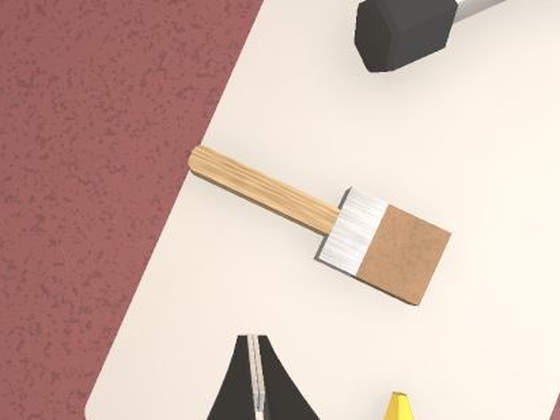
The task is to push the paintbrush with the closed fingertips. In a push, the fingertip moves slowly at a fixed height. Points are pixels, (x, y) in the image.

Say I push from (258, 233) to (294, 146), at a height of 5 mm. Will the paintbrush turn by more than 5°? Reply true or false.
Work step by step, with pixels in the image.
In the image, it goes mostly up.
The center of mass is at (336, 225).
The push's line passes left of the center of mass.
Pushing up, left of the center of mass, turns it clockwise.
Answer: true
